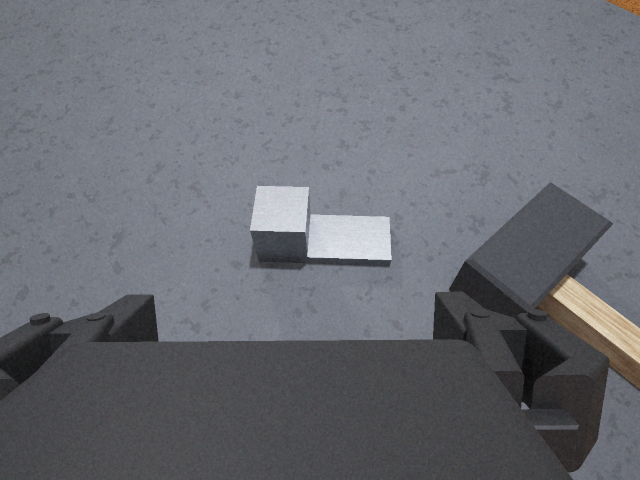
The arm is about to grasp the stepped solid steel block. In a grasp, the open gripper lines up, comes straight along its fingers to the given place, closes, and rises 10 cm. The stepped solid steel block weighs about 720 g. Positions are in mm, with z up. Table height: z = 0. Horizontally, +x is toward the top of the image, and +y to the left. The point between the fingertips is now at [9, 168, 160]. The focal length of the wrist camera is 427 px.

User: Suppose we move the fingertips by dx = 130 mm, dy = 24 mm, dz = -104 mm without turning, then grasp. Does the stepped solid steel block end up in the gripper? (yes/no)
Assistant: no

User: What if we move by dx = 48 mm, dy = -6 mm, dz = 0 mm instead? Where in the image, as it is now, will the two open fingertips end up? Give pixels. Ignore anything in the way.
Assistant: [197, 203] and [432, 201]

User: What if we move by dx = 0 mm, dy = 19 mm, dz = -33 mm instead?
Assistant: [137, 352] and [367, 350]

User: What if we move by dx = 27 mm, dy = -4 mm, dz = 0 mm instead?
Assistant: [181, 251] and [433, 248]

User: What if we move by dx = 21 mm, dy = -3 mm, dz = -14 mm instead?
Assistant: [186, 282] and [425, 280]
